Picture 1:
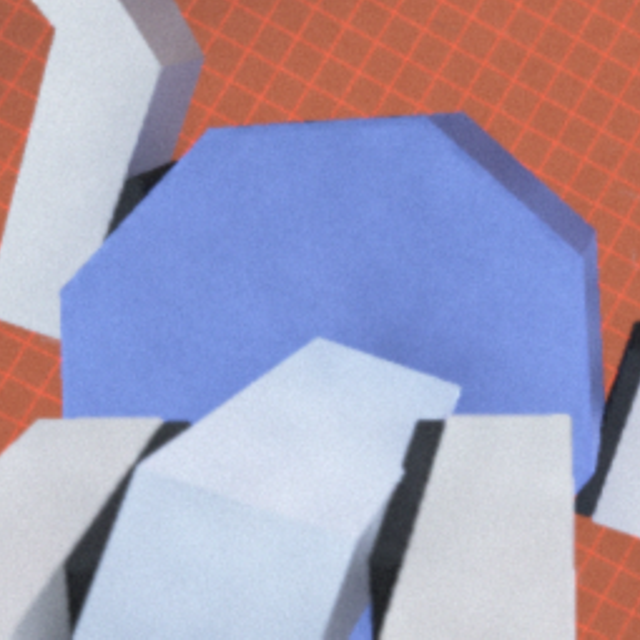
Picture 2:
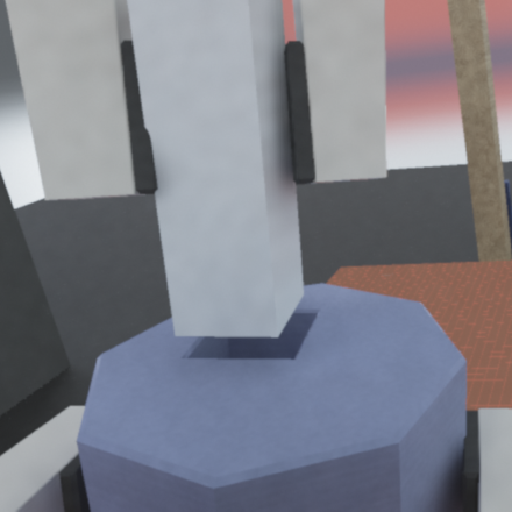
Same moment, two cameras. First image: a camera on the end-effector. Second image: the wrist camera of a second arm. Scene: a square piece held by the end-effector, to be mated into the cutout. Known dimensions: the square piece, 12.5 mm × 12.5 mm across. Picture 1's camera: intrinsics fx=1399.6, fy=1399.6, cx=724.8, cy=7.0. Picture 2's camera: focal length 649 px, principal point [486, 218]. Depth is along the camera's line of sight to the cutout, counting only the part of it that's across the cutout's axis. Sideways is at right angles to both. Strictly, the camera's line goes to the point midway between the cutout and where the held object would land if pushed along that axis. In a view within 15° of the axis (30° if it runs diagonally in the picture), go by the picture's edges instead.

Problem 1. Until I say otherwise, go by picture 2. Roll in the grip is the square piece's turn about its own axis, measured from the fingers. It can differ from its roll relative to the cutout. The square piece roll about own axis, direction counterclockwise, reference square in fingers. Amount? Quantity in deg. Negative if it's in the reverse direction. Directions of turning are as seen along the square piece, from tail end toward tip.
-19
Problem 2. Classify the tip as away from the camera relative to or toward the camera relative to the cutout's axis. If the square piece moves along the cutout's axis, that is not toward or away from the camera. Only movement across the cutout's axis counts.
toward
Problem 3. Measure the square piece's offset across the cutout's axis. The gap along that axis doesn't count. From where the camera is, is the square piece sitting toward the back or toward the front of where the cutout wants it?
front
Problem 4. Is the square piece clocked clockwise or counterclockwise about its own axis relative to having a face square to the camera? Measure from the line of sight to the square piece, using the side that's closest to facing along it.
clockwise
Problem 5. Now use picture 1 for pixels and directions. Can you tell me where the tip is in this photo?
[363, 435]
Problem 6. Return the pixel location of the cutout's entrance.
[360, 476]
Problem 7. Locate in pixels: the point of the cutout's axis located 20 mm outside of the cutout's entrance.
[300, 553]
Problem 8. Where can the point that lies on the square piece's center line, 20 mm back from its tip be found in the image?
[300, 507]
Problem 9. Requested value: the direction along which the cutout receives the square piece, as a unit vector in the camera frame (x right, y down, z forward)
[-0.04, 0.06, 1.00]
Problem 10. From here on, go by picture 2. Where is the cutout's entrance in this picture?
[256, 331]
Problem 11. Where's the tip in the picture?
[243, 313]
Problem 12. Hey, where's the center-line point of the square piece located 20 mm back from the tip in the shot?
[228, 165]
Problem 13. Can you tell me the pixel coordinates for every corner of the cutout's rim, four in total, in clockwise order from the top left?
[224, 309], [317, 310], [293, 357], [185, 356]
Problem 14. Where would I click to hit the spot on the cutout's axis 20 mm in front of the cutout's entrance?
[243, 196]
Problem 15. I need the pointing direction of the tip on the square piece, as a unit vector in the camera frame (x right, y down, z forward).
[-0.02, 0.95, 0.31]
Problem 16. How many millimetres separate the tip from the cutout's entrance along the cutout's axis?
5 mm
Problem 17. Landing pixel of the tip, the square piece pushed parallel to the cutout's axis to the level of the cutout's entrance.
[247, 349]
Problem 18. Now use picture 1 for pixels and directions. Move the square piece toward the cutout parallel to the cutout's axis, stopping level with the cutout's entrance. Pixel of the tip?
[376, 420]
